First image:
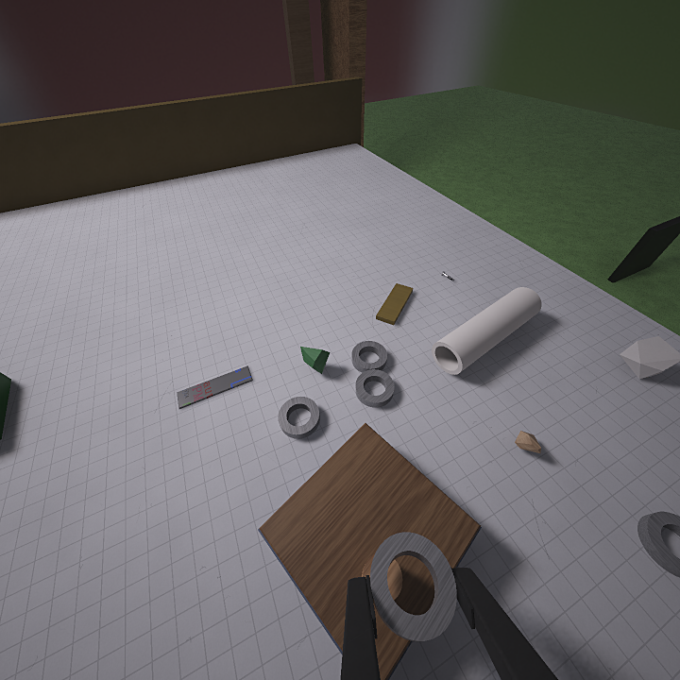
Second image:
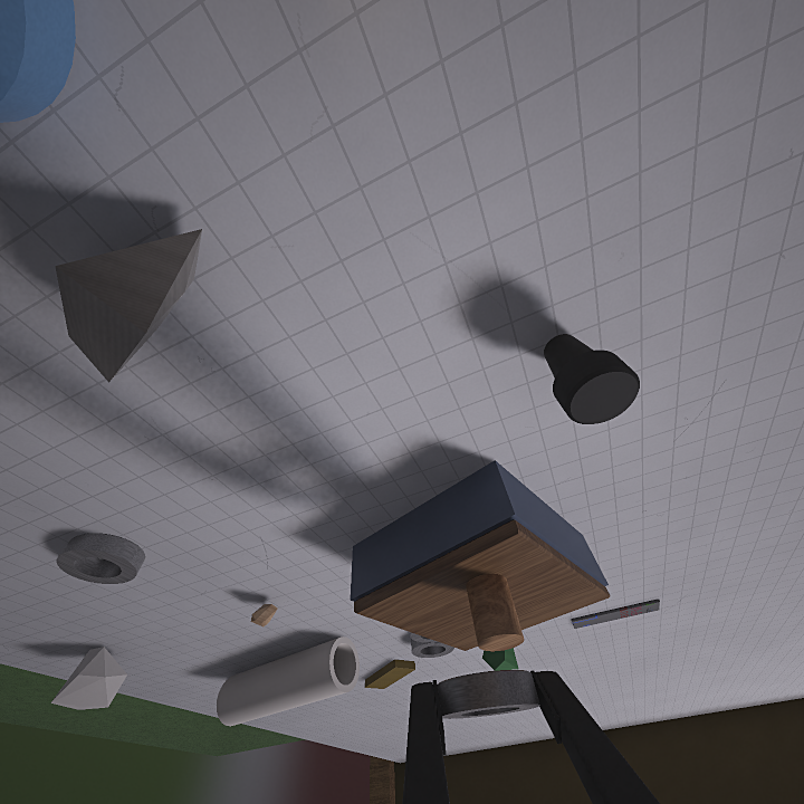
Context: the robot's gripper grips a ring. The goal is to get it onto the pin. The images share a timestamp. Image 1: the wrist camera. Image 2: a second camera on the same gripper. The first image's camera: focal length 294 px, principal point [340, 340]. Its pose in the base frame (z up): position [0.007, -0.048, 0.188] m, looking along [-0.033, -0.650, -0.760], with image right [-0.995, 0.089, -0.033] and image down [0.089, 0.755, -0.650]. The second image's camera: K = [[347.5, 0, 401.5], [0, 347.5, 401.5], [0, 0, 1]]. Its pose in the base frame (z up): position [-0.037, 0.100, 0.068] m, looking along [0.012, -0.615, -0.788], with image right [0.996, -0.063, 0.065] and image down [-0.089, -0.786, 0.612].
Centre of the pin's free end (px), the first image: [382, 576]
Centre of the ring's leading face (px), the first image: [410, 584]
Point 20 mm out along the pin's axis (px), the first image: [386, 574]
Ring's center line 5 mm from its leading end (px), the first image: [411, 582]
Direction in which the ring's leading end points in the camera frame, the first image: [0.05, 0.72, 0.69]
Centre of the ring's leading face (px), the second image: [483, 679]
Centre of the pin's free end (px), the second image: [501, 643]
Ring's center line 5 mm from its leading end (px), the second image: [487, 698]
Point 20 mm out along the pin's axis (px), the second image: [519, 714]
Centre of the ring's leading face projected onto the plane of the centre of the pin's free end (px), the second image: [476, 642]
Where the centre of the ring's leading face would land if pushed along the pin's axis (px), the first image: [406, 584]
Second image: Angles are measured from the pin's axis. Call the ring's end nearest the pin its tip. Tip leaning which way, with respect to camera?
Toward the camera.
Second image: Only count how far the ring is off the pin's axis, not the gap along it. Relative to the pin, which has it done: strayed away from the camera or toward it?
toward
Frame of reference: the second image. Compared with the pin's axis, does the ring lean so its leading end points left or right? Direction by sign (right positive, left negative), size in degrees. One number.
1
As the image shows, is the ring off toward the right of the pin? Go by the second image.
No
